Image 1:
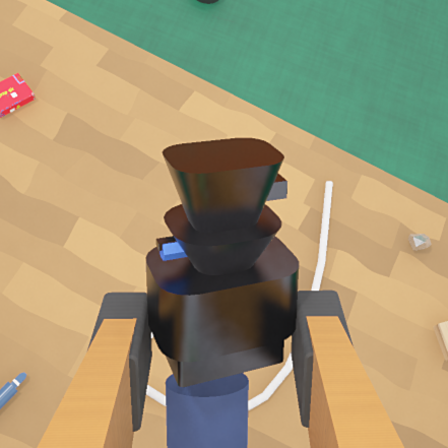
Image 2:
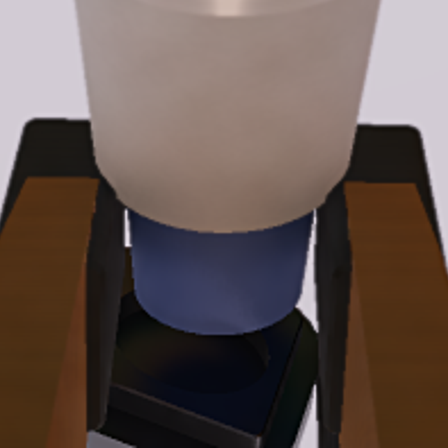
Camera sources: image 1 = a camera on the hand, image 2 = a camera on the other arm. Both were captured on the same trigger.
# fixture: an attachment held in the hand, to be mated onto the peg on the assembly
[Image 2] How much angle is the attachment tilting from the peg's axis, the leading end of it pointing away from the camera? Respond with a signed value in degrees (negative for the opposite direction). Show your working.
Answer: Leading end at (188, 338)
30 mm back along its center line: (189, 414)
If it were straight, that would be at (189, 405)
The difference has a component of 8.2 px closer to the camera
At about 7.5 px/mm, that's 8.2 / 7.5 = 1.1 mm
Its rear end leans asin(1.1 / 30) = 2° that way, so its leading end points farther from the camera
Final answer: 2
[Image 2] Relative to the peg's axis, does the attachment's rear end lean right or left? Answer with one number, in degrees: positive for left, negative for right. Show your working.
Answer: Leading end at (188, 338)
30 mm back along its center line: (189, 414)
If it were straight, that would be at (189, 405)
The difference has a component of 0.7 px left
At about 7.17 px/mm, that's 0.7 / 7.17 = 0.1 mm
Its rear end leans asin(0.1 / 30) = 0° that way
Final answer: 0
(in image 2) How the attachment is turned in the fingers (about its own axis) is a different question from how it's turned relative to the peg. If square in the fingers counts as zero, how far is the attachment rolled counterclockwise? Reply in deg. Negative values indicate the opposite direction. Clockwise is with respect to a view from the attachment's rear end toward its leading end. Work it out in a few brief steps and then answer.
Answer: Across its leading end, its midline runs from (95, 303) to (284, 373)
Square in the fingers, that would run from (86, 336) to (290, 339)
So it's rolled about 19° counterclockwise
Final answer: 19
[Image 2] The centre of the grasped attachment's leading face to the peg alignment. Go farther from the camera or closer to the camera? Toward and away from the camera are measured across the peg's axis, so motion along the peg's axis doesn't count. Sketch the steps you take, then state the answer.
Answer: Image 2: leading end at (188, 338), peg at (218, 285)
Image 1: leading end at (221, 353), peg at (207, 381)
Let g be the gap along the axis, d the offset away from image 2's camera, and s the offset to the right in image 2
s ≈ -3.6 mm
In image 2 it looks 6.2 mm out along the axis: 0.33 g - 0.94 d - 0.03 s = 6.2
In image 1 it looks 5.9 mm out along the axis: 0.8 g + 0.6 d + 0.03 s = 5.9
Solving: g = 9.8 mm, d = -3.0 mm
Final answer: farther
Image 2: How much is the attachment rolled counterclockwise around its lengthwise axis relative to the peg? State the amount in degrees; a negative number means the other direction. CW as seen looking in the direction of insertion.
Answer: 19
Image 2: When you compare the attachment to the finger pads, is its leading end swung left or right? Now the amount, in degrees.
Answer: 0°
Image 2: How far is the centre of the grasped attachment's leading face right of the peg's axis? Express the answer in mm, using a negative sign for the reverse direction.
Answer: -3.6
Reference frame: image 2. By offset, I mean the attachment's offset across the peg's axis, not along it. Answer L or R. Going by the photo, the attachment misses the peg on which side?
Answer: L
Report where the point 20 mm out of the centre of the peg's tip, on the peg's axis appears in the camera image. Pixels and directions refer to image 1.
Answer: (206, 308)
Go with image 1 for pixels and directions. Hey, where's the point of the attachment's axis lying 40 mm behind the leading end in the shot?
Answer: (222, 197)
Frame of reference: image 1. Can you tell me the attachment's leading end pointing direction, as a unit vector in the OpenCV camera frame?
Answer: [-0.03, 0.95, 0.32]
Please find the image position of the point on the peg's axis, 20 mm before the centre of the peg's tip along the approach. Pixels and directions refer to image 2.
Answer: (217, 338)
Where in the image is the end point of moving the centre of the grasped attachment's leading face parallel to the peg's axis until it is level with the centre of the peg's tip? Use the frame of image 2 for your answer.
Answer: (188, 312)
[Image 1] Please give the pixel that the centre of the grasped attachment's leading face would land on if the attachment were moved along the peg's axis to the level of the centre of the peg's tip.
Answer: (221, 389)
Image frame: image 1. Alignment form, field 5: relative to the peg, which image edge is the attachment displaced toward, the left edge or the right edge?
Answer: Right edge
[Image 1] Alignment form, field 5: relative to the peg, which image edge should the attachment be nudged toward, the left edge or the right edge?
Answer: Left edge
